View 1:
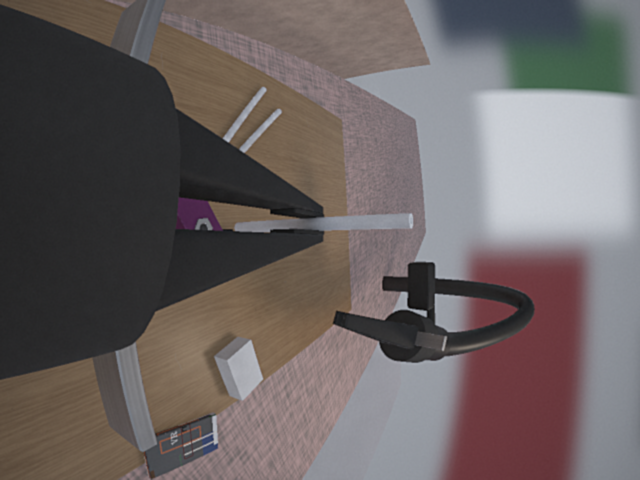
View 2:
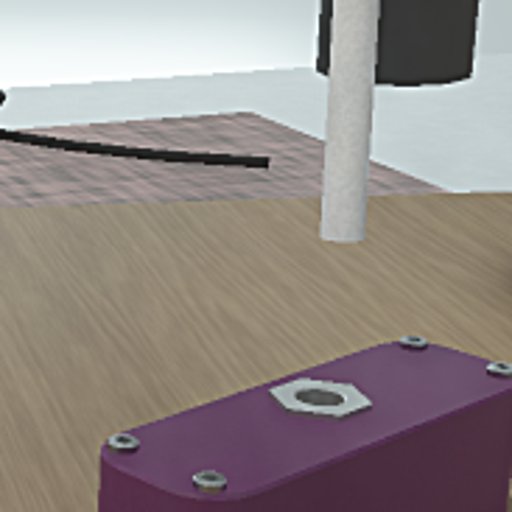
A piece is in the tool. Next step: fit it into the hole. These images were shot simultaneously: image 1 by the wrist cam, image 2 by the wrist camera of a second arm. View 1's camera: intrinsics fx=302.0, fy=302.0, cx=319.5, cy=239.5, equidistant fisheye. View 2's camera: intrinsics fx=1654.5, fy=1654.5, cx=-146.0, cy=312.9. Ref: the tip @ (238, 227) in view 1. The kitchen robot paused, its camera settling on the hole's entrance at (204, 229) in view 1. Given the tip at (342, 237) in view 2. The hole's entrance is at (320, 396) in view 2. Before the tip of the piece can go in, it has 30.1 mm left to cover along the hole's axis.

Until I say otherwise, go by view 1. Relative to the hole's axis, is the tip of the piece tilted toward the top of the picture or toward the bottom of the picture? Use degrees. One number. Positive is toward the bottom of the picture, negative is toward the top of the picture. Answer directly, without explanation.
0.2
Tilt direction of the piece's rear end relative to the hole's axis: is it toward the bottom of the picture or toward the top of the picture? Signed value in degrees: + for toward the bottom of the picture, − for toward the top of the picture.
-0.2
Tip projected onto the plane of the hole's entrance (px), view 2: (327, 407)
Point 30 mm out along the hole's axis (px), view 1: (233, 227)
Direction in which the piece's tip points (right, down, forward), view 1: [-0.85, 0.01, 0.53]
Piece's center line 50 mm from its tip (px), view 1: (297, 225)
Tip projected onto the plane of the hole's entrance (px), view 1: (208, 229)
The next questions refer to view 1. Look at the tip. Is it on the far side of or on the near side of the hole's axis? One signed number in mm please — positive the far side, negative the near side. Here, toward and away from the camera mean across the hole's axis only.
5
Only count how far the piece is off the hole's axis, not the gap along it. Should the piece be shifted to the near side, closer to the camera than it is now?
Yes
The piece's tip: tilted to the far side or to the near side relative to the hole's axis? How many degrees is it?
Far side, 5.5°
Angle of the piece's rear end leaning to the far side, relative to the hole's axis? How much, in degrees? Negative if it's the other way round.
-5.5
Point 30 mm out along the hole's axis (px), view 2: (334, 230)
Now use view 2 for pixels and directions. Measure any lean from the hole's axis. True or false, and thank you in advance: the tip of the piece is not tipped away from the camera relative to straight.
True
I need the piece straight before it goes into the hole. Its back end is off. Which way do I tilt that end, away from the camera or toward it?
Toward the camera.
